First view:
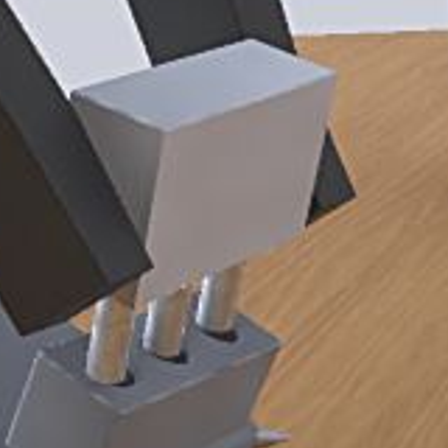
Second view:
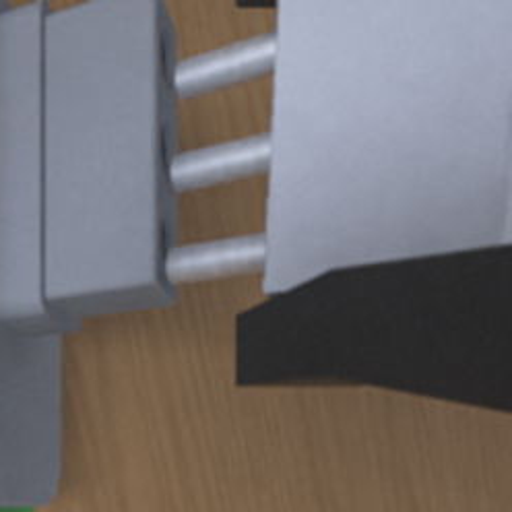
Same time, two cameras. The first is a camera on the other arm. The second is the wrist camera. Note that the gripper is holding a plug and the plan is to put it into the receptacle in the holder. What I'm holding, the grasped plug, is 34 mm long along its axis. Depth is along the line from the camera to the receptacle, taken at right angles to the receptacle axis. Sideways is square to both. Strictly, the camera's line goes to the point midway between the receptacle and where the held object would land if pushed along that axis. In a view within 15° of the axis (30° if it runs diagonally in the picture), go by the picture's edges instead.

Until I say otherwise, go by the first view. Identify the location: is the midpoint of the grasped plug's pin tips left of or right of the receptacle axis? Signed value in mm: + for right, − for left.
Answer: -0.5
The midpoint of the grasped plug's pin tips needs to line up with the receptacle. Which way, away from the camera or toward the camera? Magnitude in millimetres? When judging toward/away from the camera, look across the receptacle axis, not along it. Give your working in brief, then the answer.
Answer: The first view: leading end at [161, 347], receptacle at [166, 345]
The second view: leading end at [177, 174], receptacle at [167, 150]
Let g be the gap along the axis, d the offset away from the first view's camera, and s the offset to the right in the first view
s ≈ -0.5 mm
In the first view it looks -0.5 mm out along the axis: 0.88 g + 0.47 d = -0.5
In the second view it looks 3.2 mm across the axis (down is positive): -1.0 d - 0.05 s = 3.2
Solving: g = 1.1 mm, d = -3.2 mm
Final answer: Away, 3.2 mm
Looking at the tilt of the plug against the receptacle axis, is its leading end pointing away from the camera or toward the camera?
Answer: Toward
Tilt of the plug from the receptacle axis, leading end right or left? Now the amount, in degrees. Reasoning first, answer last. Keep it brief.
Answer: Leading end at [161, 347]
30 mm back along its center line: [204, 117]
If it were straight, that would be at [247, 135]
The difference has a component of 46.7 px left
At about 8.59 px/mm, that's 46.7 / 8.59 = 5.4 mm
Its back end leans asin(5.4 / 30) = 10° that way, so its leading end points right
Final answer: Right, 10°
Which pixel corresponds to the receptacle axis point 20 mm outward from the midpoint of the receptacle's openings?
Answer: [221, 209]
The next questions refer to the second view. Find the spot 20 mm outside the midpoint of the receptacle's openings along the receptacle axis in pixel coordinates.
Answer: [347, 109]
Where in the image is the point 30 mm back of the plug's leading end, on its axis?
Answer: [464, 107]
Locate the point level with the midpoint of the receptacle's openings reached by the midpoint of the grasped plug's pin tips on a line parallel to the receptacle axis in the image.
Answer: [168, 176]
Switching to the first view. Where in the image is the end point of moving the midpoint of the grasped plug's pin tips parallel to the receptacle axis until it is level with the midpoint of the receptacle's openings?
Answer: [158, 355]
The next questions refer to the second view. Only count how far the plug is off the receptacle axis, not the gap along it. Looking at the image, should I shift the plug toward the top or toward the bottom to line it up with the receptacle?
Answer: Shift it toward the top of the image.
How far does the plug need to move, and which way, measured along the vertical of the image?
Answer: 3.2 mm toward the top
